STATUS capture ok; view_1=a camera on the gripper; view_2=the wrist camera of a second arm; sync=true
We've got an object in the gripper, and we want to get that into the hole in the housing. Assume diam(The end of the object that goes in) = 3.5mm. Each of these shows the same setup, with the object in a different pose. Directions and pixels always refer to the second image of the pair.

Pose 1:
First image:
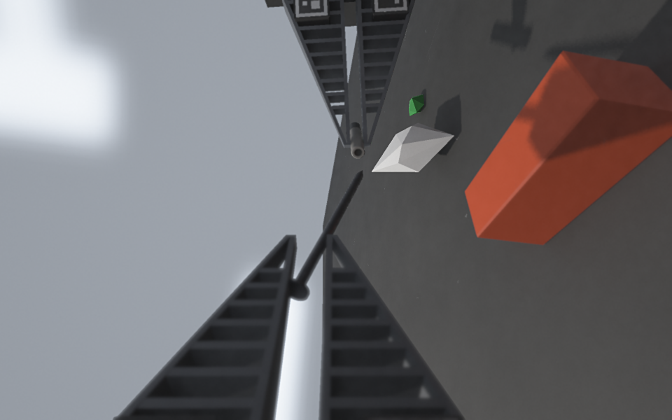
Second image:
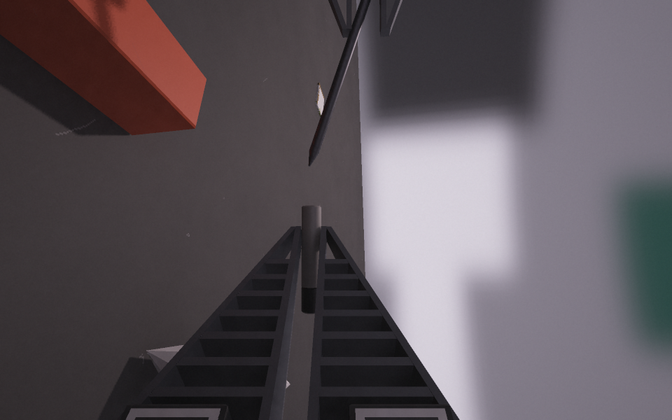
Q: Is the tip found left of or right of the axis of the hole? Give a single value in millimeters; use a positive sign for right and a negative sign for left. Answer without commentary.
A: -0.9
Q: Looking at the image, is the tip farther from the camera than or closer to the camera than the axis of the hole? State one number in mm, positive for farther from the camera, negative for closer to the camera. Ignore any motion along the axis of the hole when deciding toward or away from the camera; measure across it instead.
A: +2.8
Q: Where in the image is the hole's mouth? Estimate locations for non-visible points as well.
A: (311, 206)
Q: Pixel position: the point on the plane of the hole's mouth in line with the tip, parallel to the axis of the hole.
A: (308, 206)

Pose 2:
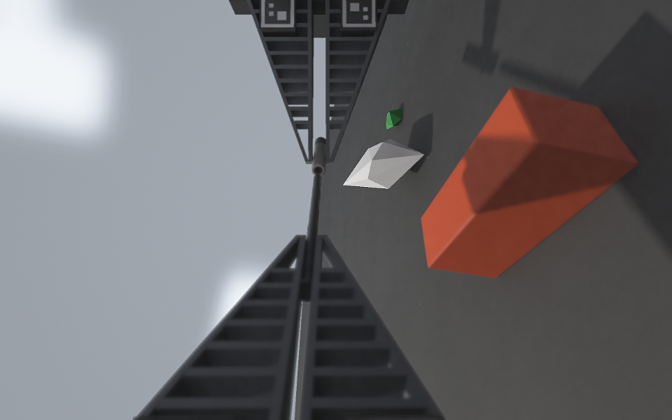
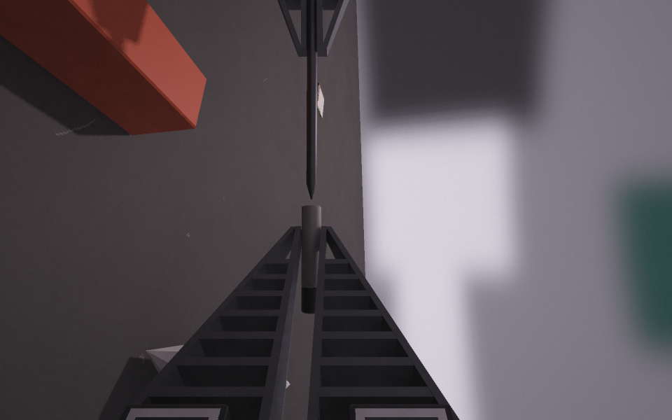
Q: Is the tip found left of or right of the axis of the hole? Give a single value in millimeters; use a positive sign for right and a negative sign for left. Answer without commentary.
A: 0.0
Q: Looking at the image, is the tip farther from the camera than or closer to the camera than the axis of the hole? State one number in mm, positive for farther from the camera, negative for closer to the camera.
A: 0.0
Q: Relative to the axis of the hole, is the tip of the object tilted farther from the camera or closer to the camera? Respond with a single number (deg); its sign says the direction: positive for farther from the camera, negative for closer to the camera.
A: 0.0
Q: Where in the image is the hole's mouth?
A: (311, 206)
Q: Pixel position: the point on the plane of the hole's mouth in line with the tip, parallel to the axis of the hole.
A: (311, 206)

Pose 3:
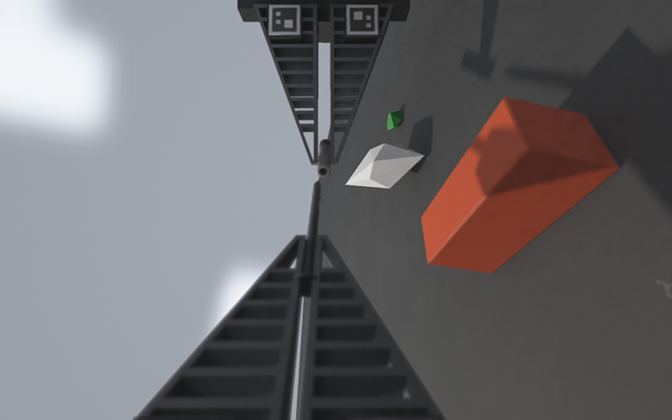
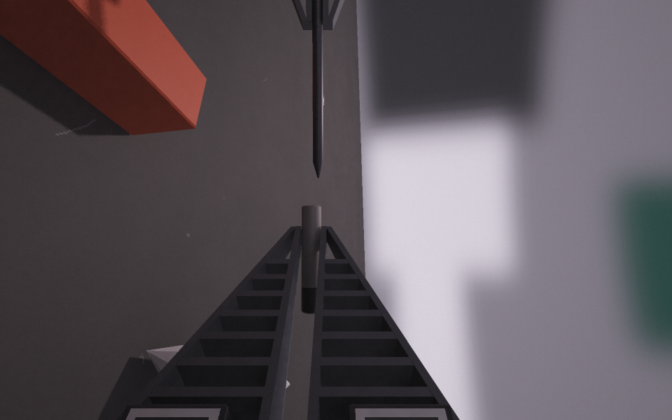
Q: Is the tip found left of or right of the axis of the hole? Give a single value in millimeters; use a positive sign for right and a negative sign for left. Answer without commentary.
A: +2.2
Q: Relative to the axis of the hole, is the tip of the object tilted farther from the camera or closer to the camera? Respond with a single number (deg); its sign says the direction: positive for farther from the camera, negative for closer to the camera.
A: +4.9
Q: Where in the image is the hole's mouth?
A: (311, 206)
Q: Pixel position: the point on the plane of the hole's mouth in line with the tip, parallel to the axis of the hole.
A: (318, 206)
